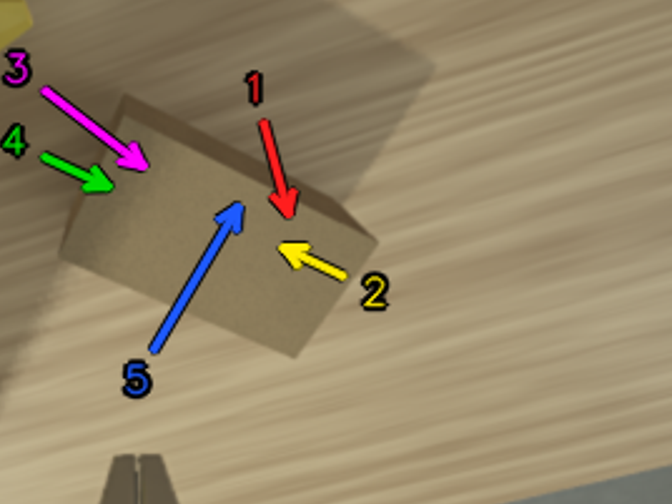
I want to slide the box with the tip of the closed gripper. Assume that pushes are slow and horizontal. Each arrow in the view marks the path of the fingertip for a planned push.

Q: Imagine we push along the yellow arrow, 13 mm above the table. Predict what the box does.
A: It slides along with almost no turn.
